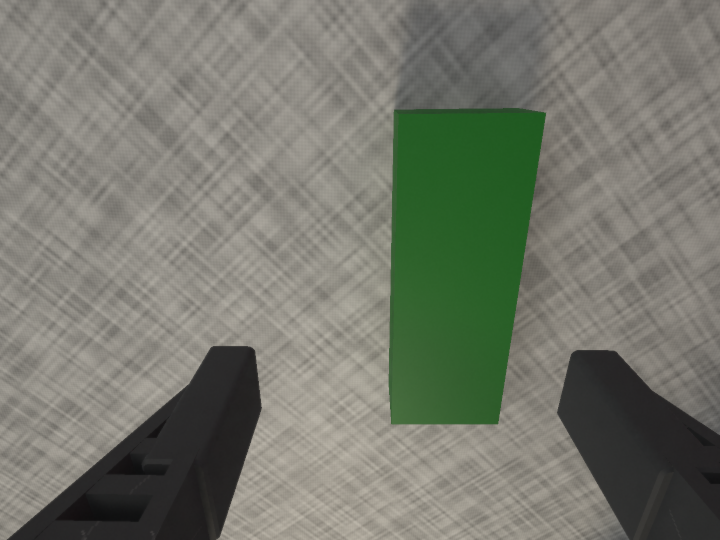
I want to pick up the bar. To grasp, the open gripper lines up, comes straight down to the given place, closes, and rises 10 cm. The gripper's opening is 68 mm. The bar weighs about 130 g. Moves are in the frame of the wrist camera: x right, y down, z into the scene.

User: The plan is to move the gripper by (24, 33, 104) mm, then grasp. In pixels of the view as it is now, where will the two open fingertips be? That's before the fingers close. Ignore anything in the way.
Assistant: (363, 391) and (508, 393)

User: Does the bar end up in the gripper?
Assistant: Yes.
